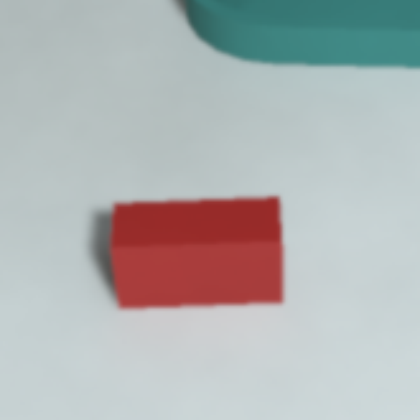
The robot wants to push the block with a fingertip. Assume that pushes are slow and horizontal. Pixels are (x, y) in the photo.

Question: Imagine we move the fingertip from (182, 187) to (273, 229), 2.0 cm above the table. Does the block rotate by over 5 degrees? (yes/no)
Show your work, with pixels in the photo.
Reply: In the photo, it goes mostly right.
The center of mass is at (199, 253). Projected to the push's height, it's at (198, 245).
The push's line passes above the center of mass.
Pushing right, above the center of mass, turns it clockwise.
Answer: yes
